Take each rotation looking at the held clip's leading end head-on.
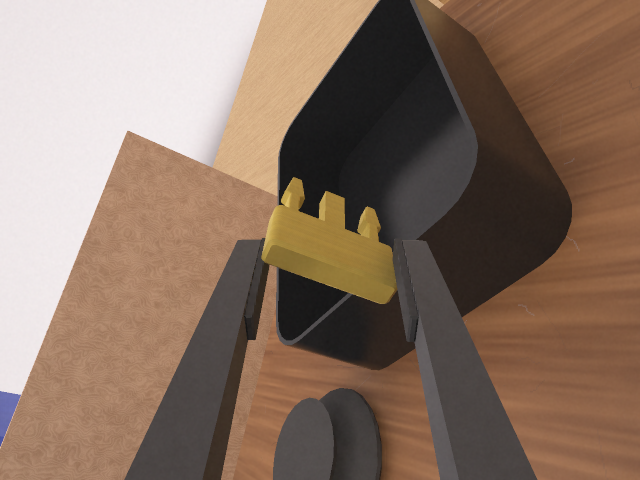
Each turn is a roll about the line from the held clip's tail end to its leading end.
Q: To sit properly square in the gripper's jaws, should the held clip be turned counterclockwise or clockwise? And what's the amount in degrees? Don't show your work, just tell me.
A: clockwise, 24°
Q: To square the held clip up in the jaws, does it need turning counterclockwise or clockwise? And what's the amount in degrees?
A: clockwise, 24°
